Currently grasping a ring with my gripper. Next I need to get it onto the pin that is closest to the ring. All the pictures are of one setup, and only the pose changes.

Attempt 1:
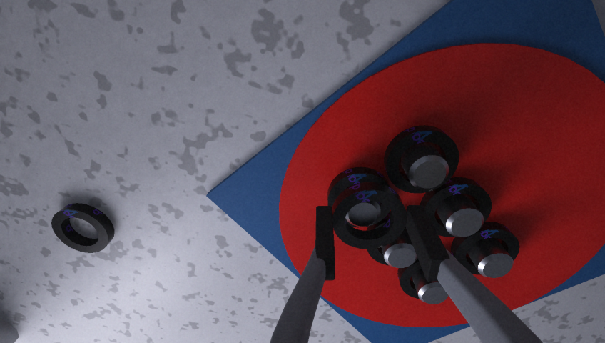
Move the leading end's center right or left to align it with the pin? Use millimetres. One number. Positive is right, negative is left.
-2
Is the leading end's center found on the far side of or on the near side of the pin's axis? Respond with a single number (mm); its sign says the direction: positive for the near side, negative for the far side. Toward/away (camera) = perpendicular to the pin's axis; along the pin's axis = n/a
2
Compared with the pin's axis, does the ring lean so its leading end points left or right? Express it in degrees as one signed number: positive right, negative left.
0
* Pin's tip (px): (362, 214)
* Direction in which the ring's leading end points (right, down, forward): [0.05, -0.47, 0.88]
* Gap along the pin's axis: 2 mm

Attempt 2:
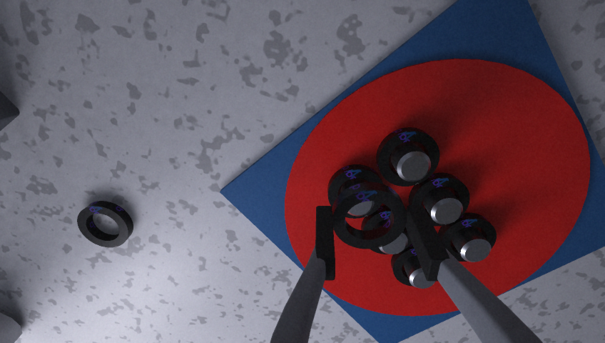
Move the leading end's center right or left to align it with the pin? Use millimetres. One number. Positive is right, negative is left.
-3
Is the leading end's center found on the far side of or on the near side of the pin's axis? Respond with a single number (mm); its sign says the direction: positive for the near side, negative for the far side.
11
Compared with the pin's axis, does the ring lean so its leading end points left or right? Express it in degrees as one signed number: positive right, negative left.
2
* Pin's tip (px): (358, 204)
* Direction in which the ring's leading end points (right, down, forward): [0.05, -0.47, 0.88]
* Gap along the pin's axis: 26 mm

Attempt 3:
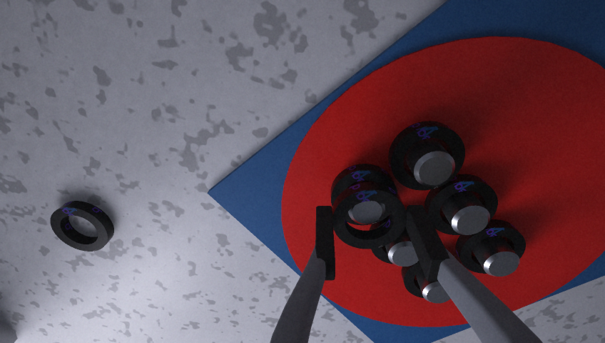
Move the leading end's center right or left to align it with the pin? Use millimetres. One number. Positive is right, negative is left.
0
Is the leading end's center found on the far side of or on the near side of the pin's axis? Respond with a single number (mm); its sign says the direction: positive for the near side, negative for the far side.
0
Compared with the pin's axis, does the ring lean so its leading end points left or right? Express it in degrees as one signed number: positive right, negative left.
0
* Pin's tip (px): (367, 212)
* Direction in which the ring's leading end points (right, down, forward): [0.05, -0.47, 0.88]
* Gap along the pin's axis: 0 mm

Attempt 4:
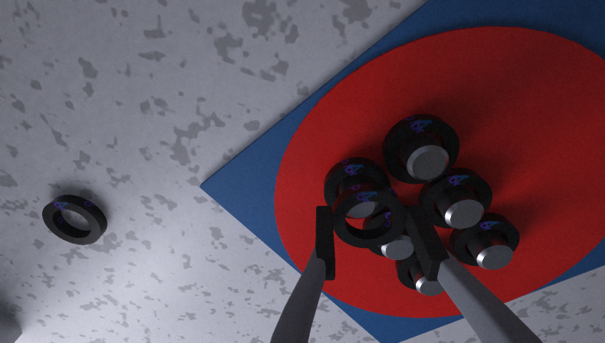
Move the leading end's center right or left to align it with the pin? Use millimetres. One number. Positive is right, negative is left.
-3
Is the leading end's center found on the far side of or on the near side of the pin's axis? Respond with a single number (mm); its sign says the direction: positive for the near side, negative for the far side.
-4
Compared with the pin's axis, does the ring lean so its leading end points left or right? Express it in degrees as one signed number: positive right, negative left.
0
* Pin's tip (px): (359, 206)
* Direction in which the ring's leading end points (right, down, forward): [0.05, -0.51, 0.86]
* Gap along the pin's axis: 0 mm

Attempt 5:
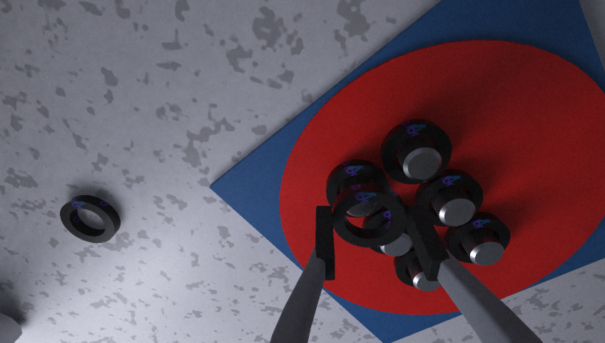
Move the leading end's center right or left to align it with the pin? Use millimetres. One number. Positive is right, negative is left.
-4
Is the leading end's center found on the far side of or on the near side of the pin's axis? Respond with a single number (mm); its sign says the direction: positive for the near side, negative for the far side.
2
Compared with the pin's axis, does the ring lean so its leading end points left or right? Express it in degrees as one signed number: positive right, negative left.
7
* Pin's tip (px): (359, 204)
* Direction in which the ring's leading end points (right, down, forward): [0.16, -0.54, 0.83]
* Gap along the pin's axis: 10 mm

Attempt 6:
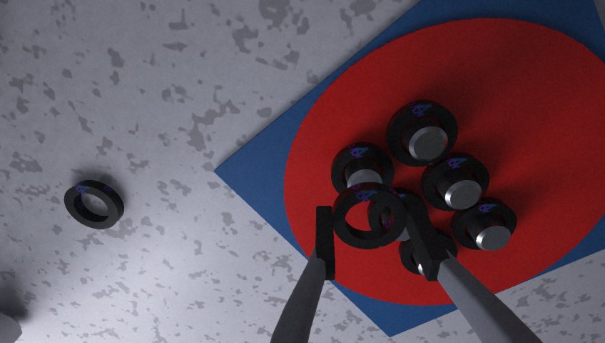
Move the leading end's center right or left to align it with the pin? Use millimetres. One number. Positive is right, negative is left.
2
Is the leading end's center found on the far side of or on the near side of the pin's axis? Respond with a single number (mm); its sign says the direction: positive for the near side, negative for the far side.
-7
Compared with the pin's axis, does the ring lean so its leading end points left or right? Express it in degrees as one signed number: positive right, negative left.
0
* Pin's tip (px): (365, 186)
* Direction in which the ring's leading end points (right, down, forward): [0.07, -0.47, 0.88]
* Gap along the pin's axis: 15 mm
